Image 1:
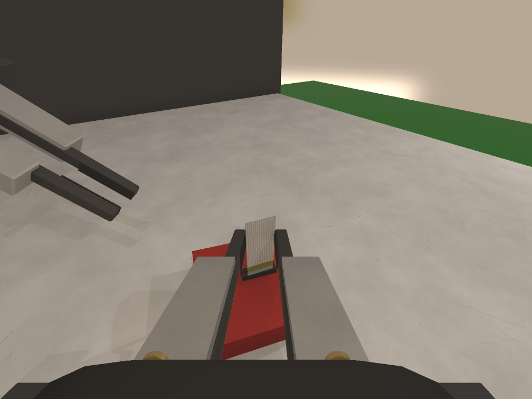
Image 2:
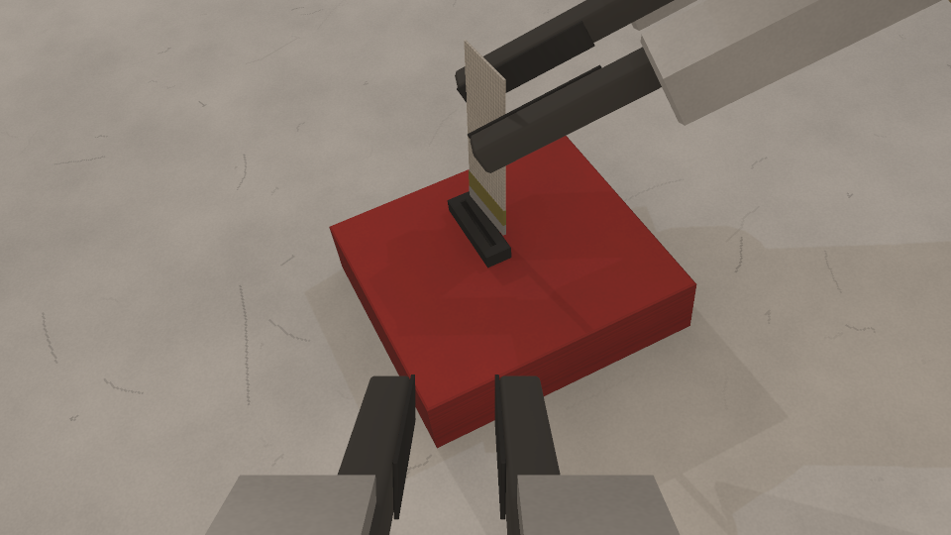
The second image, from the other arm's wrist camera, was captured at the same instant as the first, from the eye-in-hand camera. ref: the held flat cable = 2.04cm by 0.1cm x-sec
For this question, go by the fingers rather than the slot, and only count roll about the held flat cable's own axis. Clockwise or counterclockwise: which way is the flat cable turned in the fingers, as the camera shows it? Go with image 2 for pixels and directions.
counterclockwise
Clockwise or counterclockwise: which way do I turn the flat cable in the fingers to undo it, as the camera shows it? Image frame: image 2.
clockwise
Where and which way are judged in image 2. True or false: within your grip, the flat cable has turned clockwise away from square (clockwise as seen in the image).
False
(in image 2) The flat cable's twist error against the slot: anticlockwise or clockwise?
The twist error is anticlockwise.
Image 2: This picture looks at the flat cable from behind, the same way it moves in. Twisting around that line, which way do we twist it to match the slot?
Clockwise.
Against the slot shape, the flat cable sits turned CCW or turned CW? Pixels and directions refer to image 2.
CCW
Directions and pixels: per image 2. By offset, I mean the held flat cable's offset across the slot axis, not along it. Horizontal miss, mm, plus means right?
3 mm
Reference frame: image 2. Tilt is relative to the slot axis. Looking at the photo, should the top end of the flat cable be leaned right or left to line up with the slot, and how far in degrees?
Left, 4°
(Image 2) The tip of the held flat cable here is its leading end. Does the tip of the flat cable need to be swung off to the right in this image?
Yes.
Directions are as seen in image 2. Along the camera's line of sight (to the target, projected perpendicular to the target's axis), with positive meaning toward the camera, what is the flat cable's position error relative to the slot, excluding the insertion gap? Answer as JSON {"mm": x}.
{"mm": -2}
